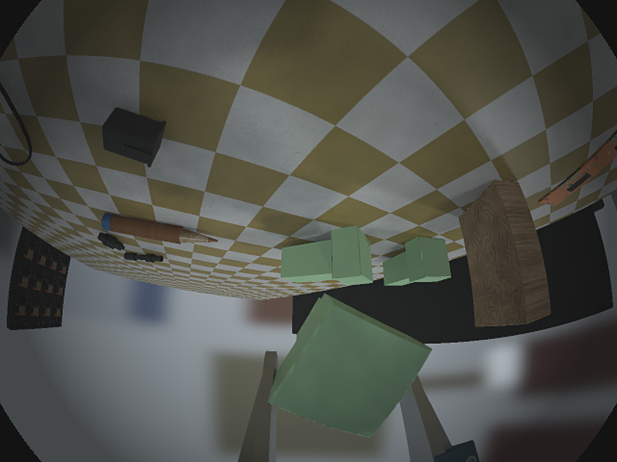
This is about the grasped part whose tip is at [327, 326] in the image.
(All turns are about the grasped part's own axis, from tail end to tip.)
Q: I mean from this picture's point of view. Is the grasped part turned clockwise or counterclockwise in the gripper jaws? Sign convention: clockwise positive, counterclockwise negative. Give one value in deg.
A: 30.7

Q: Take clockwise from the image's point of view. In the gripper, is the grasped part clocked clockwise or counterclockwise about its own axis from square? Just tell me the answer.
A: clockwise

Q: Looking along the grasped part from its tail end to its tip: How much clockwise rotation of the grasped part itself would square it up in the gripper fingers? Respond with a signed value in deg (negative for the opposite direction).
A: -30.7
